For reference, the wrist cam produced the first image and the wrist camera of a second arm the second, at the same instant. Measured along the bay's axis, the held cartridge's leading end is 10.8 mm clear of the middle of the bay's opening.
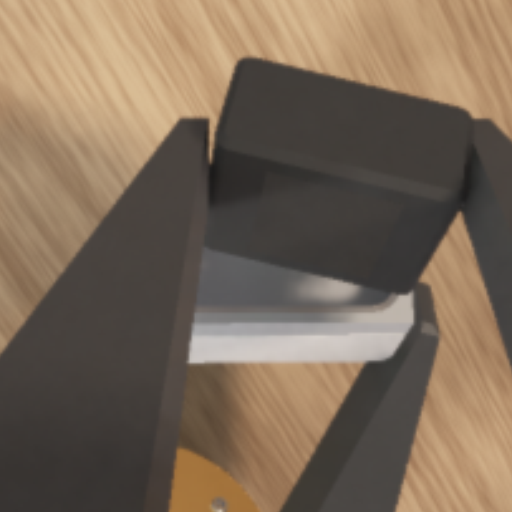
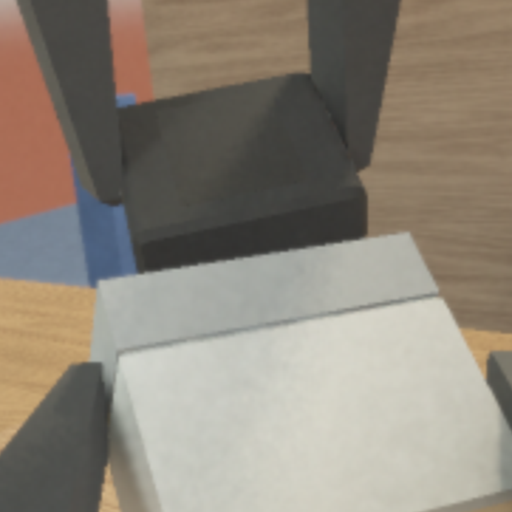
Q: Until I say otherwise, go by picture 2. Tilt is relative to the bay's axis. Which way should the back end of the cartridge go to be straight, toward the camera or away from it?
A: Toward the camera, by 12°.

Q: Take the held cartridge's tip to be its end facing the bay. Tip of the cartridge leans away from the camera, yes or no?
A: No

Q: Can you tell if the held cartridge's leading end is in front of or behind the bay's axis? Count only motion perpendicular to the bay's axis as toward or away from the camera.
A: Behind

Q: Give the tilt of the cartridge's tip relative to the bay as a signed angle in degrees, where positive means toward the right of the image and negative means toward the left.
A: -3°

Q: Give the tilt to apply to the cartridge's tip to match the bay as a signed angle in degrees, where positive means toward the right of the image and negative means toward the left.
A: +3°

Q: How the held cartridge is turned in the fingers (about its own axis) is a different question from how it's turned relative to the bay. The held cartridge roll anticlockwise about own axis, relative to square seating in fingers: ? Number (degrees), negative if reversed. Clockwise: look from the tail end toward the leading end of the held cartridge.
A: -11

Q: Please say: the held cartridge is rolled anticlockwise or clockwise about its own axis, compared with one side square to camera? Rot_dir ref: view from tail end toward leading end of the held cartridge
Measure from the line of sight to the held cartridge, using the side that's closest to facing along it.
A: Anticlockwise

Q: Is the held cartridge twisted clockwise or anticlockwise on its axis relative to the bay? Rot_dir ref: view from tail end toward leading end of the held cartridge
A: Clockwise
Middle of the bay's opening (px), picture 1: [283, 248]
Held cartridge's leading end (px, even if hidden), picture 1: [312, 230]
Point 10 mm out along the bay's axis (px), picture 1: [283, 234]
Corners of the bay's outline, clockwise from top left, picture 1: [176, 196], [389, 196], [394, 304], [169, 305]
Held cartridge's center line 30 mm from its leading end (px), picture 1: [341, 147]
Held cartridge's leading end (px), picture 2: [255, 253]
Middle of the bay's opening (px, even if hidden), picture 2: [245, 308]
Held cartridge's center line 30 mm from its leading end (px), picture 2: [220, 146]
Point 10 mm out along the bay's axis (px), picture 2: [226, 260]
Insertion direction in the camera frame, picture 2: [0.30, 0.77, -0.57]
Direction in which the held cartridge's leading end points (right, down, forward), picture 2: [0.21, 0.66, -0.72]
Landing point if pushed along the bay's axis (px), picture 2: [275, 304]
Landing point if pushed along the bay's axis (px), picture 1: [310, 246]
